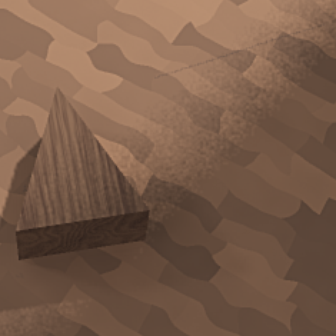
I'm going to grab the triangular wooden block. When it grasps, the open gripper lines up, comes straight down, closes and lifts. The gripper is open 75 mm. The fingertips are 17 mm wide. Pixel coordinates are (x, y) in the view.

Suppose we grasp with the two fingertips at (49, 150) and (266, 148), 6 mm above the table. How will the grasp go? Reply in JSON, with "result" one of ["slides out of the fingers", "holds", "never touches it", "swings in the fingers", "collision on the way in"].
{"result": "collision on the way in"}
